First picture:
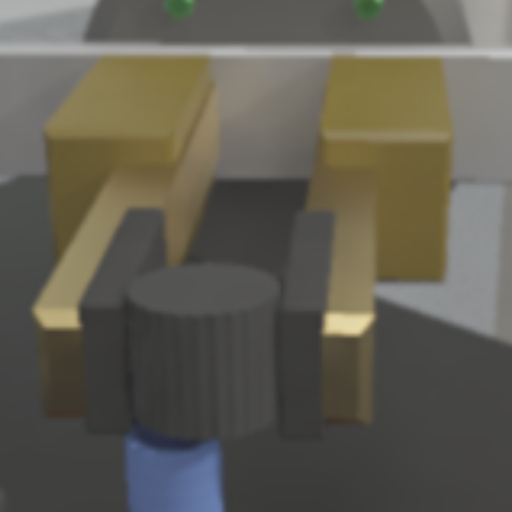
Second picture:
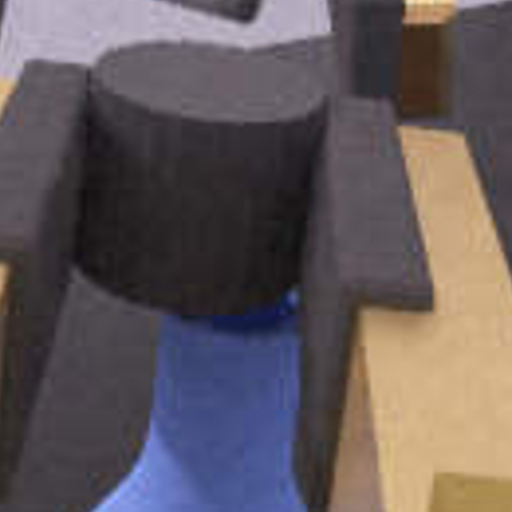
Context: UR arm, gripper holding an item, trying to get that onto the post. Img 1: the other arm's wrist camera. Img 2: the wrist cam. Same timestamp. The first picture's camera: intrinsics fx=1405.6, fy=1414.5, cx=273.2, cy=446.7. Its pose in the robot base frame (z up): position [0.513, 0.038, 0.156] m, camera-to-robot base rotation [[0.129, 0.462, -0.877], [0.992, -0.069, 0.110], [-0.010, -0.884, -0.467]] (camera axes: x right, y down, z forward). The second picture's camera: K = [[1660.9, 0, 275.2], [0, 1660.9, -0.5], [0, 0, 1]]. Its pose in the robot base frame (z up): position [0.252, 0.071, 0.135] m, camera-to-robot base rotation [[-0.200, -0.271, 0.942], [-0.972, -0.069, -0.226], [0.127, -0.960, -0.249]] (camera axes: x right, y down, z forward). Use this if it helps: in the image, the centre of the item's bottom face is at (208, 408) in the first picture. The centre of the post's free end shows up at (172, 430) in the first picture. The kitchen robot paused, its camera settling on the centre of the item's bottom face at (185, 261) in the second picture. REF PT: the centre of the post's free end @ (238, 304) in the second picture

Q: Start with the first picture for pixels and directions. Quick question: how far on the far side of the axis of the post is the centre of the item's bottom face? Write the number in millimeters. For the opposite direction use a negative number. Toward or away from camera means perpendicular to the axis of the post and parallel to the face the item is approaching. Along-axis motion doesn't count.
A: -0.5

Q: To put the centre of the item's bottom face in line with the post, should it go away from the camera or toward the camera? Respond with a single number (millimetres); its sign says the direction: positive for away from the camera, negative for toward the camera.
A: 0.5

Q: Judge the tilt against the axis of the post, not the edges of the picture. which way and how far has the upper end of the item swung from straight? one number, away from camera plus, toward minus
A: +2°
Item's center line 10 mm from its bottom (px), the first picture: (204, 327)
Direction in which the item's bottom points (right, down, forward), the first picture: [0.02, 0.90, 0.44]
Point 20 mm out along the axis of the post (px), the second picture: (271, 53)
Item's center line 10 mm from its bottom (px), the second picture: (202, 138)
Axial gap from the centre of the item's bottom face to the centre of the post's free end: 3.0 mm
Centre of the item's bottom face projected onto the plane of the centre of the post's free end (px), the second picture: (181, 298)
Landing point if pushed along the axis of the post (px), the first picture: (208, 431)

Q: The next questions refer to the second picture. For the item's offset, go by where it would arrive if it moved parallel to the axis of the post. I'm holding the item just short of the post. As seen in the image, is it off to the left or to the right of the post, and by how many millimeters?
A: To the left, 4.4 mm

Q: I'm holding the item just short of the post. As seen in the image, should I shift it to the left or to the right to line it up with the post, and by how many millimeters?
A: To the right, 4.4 mm
